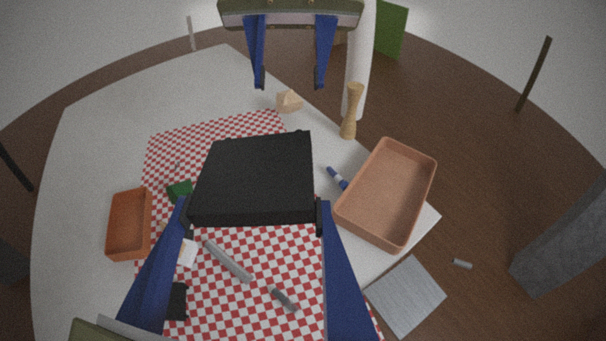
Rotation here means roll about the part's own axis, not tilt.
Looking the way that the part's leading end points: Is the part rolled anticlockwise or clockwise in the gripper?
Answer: anticlockwise
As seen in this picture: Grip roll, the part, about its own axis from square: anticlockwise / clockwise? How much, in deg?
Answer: 7° anticlockwise
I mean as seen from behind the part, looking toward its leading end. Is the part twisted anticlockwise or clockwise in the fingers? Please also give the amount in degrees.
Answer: 7° anticlockwise
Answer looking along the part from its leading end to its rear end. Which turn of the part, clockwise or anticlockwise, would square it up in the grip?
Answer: anticlockwise
